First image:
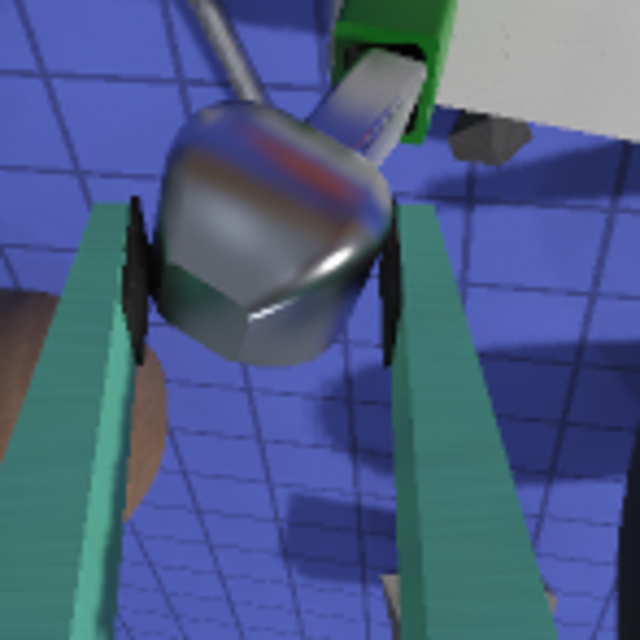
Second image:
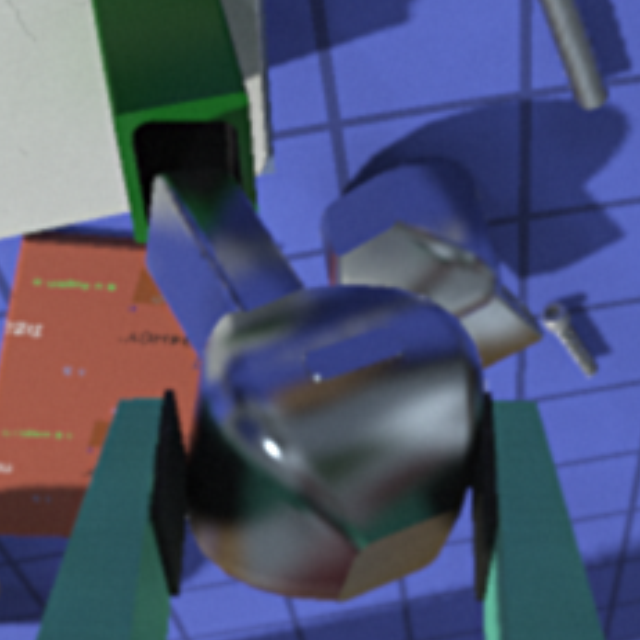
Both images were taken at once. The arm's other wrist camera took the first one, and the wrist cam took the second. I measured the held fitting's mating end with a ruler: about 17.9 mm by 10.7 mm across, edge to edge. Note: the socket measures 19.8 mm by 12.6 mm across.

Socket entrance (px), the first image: (381, 86)
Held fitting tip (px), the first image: (385, 89)
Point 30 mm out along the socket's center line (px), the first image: (339, 222)
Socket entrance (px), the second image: (189, 171)
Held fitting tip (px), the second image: (186, 210)
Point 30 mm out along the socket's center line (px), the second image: (233, 357)
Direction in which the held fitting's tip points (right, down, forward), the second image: [-0.48, -0.80, 0.37]
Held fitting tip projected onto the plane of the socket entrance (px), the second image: (181, 189)
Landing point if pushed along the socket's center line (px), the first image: (390, 73)

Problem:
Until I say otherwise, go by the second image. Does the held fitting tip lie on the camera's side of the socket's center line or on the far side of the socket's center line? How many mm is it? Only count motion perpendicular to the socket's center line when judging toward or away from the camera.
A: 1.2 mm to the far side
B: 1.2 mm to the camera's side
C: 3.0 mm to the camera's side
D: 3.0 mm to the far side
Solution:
D

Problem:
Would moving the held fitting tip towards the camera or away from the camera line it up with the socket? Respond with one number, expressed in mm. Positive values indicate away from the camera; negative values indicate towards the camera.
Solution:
-3.0

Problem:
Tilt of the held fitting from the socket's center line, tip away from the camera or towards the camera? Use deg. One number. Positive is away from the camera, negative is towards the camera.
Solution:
-4.9

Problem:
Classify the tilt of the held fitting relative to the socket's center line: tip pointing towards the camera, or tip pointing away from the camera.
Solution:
Towards

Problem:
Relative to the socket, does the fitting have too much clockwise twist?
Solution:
Yes.

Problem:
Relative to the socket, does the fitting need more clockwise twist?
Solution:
No.

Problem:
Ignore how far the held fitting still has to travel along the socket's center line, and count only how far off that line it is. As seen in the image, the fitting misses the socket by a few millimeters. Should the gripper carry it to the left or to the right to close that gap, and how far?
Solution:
To the right, 1.5 mm

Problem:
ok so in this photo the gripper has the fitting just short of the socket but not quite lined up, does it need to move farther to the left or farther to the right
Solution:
farther to the right
